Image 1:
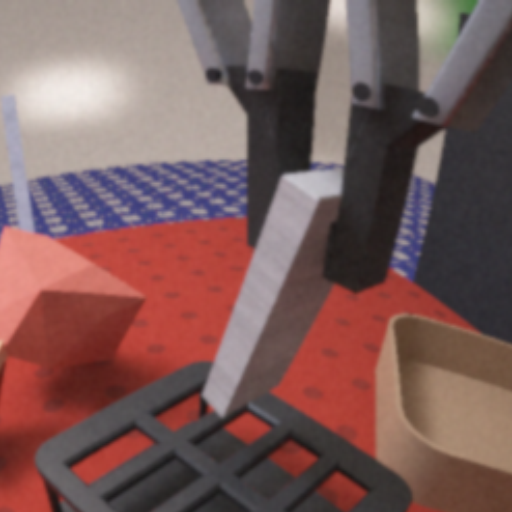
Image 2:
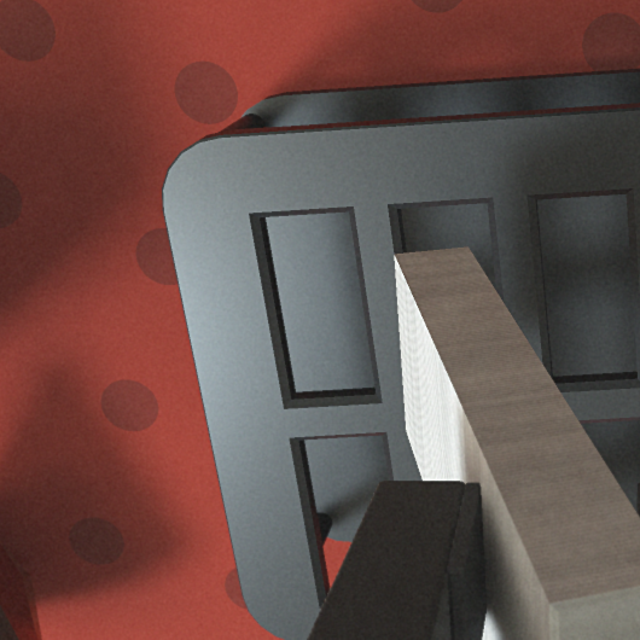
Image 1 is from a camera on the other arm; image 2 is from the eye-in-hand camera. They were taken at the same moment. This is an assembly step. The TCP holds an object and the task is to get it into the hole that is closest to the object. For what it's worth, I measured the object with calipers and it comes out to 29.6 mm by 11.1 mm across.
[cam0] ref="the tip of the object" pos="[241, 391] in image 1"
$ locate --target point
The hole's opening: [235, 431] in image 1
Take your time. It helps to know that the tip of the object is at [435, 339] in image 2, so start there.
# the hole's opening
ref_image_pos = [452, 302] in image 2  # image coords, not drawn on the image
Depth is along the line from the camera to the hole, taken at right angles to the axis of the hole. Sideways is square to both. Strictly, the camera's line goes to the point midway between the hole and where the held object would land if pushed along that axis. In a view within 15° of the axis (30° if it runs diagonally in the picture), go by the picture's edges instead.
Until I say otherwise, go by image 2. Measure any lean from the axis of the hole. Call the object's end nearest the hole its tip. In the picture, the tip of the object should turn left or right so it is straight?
right
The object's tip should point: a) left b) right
b
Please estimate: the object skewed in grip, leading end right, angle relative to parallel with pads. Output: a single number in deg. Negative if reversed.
-18.0
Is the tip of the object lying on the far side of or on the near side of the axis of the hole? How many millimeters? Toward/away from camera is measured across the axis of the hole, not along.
Near side, 0.9 mm
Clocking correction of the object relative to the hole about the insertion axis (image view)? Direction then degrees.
CCW 3.8 deg
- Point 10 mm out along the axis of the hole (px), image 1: [237, 411]
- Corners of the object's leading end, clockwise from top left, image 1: [204, 396], [259, 368], [276, 386], [221, 416]
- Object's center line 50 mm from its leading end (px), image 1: [288, 289]
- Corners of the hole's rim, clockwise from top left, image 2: [395, 210], [486, 205], [505, 389], [420, 394]
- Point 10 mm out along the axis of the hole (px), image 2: [444, 324]
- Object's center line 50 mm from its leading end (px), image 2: [511, 507]
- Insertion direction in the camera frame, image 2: [0.00, -0.34, 0.94]
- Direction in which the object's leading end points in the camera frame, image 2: [-0.31, -0.35, 0.88]
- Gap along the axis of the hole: 18.9 mm
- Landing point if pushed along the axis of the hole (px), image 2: [451, 297]
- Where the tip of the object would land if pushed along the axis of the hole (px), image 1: [237, 430]
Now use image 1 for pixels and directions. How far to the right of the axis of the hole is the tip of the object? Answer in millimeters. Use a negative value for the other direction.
0.6
